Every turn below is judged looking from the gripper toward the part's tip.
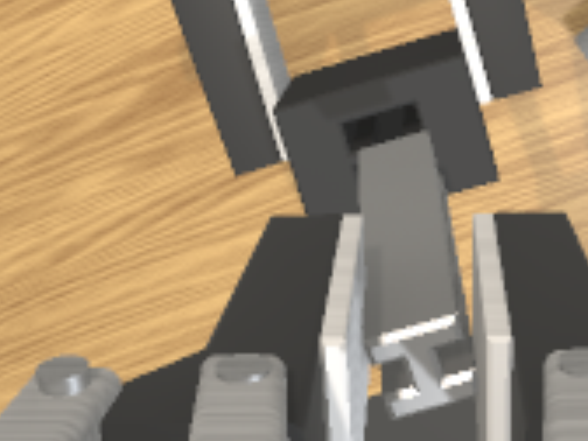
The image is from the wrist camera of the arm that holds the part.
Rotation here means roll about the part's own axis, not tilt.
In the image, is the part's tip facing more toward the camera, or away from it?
Away

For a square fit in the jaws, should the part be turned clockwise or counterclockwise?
Clockwise
